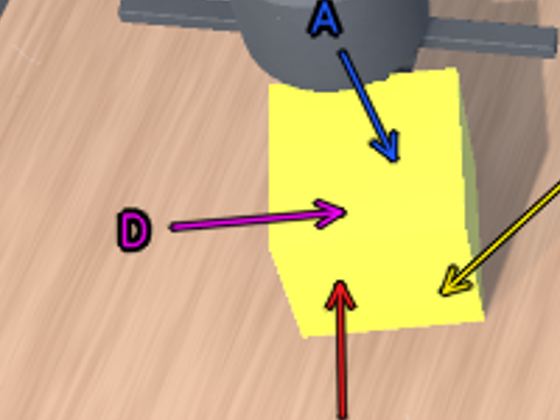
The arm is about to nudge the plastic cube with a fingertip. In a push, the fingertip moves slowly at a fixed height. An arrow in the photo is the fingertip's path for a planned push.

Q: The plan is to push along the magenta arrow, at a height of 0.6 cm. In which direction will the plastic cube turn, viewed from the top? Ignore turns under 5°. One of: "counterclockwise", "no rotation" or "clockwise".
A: clockwise
